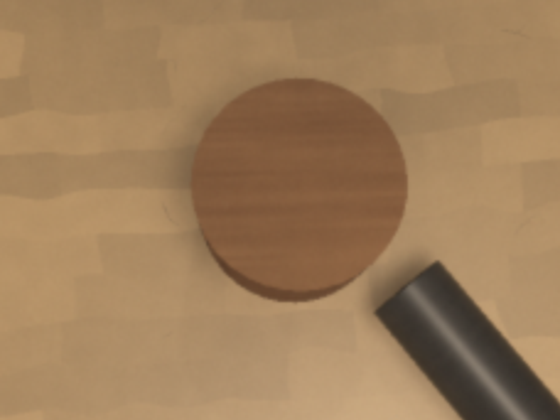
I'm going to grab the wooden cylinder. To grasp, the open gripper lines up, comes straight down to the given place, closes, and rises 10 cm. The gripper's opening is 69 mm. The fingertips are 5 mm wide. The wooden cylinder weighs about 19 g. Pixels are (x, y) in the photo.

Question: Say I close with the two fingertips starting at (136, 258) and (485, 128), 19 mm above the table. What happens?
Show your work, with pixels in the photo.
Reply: Way in: clear.
The fingers overlap it by 11 mm from their tips.
Width at the pads: 37 mm
Once gripped, the pads press on it head-on.
Weight: about 19 g
Center of mass: (295, 197), 1 mm horizontally from the middle of where it's gripped
The pads can hold that.
Answer: It's held firmly, and lifts cleanly.
